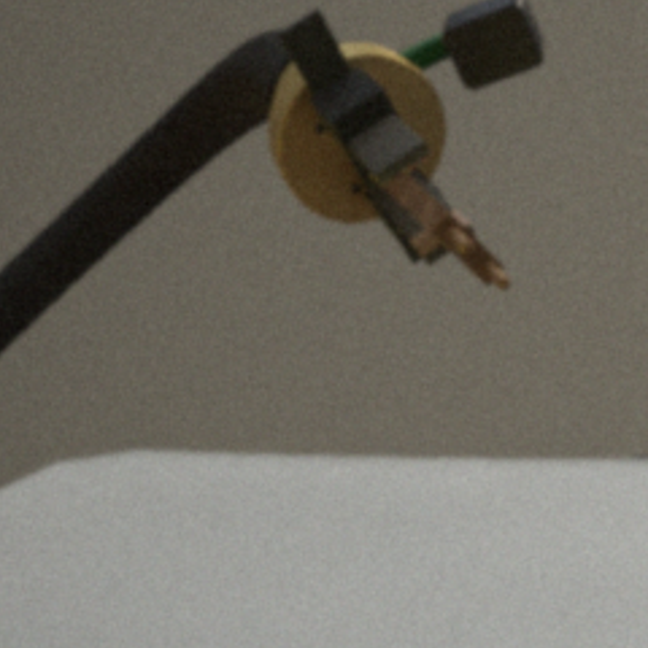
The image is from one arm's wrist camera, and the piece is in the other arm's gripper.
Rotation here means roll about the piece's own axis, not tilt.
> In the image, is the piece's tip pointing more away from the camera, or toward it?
toward
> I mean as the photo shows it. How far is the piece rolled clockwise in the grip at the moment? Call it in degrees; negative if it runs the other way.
-14
